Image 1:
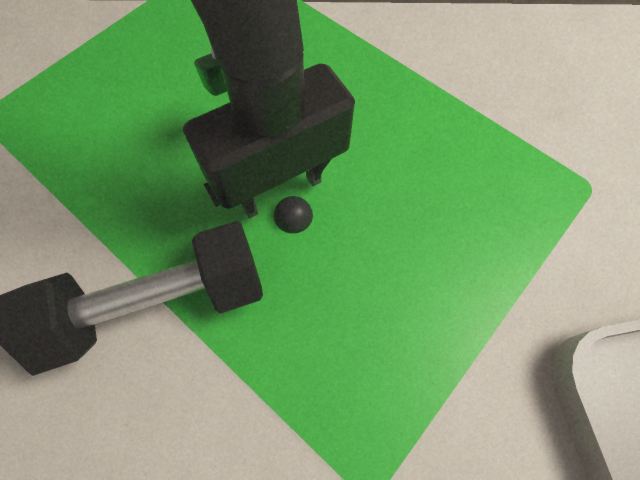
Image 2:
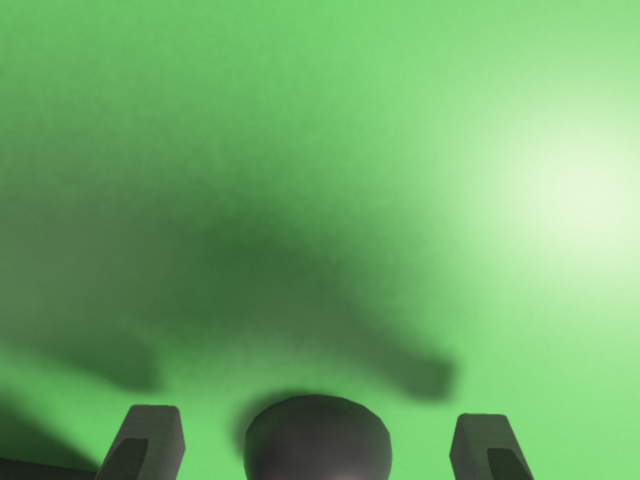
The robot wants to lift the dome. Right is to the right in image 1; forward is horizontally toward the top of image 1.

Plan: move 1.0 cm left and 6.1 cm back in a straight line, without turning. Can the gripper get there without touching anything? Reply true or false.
false
